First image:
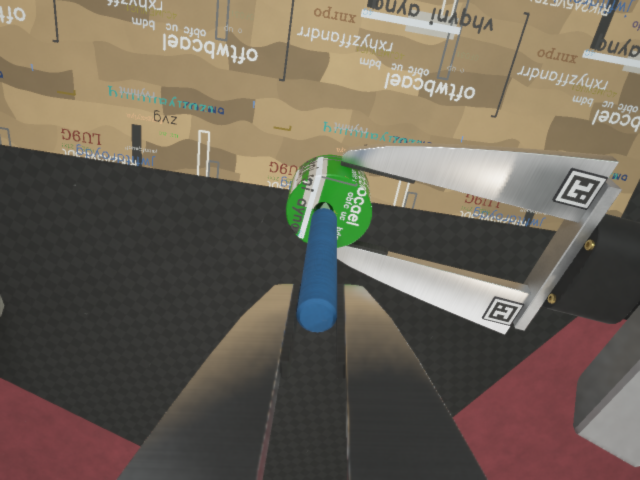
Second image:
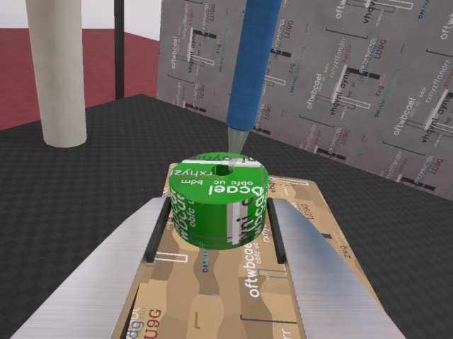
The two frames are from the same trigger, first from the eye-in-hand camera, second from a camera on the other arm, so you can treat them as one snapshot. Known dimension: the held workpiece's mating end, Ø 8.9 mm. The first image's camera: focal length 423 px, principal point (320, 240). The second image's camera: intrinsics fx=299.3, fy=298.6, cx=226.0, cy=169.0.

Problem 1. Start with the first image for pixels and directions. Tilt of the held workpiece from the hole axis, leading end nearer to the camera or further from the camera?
Further
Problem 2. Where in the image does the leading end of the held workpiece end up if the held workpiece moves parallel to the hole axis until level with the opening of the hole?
(325, 204)
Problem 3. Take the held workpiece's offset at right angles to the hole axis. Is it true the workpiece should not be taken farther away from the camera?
No
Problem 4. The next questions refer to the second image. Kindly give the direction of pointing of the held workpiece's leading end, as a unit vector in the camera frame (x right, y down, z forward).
[-0.16, 0.87, 0.46]
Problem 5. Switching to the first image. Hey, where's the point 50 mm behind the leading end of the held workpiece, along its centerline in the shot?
(321, 250)
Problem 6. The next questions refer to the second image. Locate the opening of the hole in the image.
(222, 170)
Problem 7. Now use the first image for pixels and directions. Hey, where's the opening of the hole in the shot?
(323, 210)
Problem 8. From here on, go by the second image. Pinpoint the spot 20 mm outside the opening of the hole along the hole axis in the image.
(221, 125)
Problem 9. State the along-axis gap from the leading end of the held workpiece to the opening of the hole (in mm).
0.3 mm
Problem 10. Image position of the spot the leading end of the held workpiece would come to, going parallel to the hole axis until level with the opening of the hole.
(230, 170)
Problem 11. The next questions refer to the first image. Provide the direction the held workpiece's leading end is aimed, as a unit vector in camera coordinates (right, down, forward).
[0.04, -0.41, 0.91]
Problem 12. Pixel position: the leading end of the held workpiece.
(325, 204)
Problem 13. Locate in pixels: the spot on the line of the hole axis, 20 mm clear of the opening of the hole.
(321, 233)
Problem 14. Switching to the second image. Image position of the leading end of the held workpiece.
(230, 169)
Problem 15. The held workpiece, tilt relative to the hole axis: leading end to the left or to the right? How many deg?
Left, 9.8 degrees
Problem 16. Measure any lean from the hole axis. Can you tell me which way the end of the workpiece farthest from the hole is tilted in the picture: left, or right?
Right
